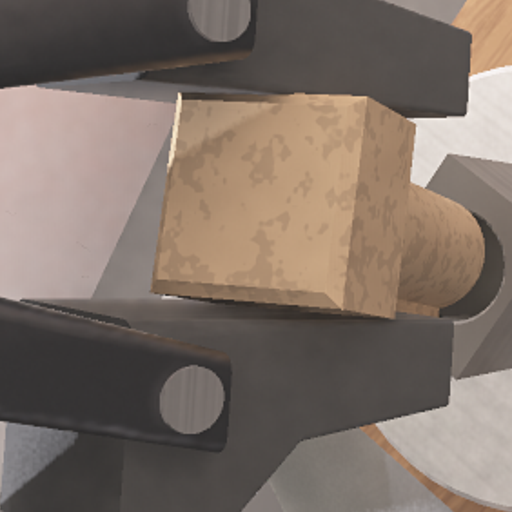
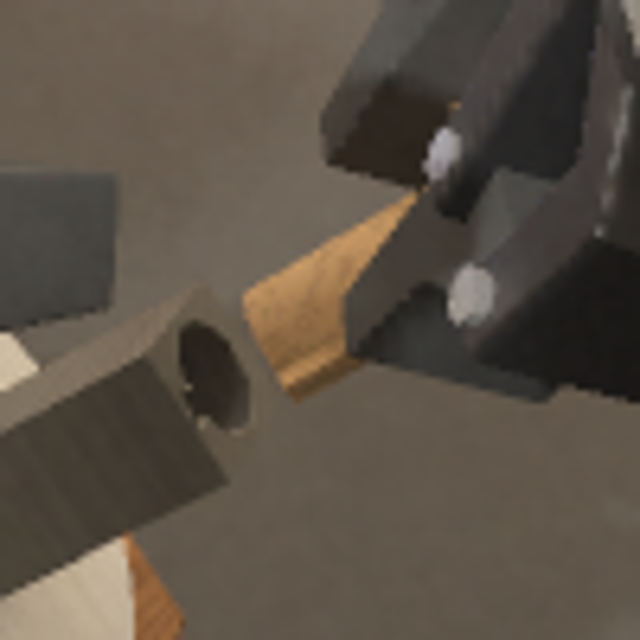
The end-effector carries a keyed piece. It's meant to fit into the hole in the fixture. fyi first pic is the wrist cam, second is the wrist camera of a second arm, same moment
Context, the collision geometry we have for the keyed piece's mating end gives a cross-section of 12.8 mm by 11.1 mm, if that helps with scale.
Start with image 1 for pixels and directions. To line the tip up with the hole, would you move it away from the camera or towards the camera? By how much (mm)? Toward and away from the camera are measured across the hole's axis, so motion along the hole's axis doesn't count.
0.9 mm away
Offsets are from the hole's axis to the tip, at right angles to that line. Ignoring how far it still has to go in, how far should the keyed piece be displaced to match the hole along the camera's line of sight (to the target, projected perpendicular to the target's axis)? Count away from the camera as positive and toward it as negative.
+0.9 mm
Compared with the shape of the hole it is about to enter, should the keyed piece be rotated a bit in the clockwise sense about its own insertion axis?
Yes
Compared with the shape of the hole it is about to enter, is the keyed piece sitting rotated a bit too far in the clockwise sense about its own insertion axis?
No
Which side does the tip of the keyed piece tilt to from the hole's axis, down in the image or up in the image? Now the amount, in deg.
7 deg down
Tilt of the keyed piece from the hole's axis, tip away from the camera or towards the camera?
Away
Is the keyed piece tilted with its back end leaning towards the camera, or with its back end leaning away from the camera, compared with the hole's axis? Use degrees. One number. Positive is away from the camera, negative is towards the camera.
-5
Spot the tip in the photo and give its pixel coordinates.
[431, 253]
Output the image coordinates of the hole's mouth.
[451, 265]
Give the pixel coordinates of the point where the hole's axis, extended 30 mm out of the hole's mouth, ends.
[301, 268]
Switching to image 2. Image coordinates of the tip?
[277, 339]
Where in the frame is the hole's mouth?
[216, 376]
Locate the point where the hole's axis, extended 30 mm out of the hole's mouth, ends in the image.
[470, 241]
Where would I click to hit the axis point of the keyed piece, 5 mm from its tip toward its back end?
[319, 314]
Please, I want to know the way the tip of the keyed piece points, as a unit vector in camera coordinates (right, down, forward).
[-0.83, 0.52, 0.22]
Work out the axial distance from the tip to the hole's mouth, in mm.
6.9
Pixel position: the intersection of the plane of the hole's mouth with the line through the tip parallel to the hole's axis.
[221, 369]
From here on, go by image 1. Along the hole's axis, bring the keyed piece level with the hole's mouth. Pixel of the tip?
[460, 253]
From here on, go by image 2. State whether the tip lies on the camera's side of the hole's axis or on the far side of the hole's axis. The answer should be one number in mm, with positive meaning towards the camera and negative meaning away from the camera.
-1.6
